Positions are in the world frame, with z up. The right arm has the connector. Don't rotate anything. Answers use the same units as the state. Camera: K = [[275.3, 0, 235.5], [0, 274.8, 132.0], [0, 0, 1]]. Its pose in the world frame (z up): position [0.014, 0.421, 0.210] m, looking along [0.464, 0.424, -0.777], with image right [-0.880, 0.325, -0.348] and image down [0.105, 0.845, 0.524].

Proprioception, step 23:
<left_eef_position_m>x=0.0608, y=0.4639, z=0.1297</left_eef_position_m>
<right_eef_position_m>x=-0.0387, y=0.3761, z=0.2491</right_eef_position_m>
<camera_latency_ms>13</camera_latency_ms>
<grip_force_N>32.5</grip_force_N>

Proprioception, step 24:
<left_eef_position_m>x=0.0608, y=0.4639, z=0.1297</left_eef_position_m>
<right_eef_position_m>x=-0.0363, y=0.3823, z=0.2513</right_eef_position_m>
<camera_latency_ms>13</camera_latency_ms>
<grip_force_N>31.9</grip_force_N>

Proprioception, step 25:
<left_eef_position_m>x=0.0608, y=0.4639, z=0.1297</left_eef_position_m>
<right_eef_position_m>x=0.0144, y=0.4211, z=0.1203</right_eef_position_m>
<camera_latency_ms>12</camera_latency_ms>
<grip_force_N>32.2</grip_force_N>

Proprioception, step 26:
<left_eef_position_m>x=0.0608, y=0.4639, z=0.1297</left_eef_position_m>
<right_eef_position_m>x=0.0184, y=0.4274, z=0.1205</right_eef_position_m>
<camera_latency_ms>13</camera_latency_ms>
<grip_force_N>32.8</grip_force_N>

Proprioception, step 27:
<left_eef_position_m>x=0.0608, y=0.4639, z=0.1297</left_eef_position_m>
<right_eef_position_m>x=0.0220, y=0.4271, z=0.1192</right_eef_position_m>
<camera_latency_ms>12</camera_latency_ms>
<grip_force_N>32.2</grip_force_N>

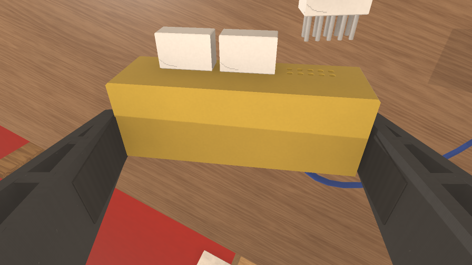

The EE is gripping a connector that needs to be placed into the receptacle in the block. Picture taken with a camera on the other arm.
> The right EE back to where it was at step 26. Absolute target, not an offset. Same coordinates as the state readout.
x=0.0184, y=0.4274, z=0.1205

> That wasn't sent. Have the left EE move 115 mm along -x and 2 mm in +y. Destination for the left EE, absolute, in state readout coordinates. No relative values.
x=-0.0542, y=0.4659, z=0.1297
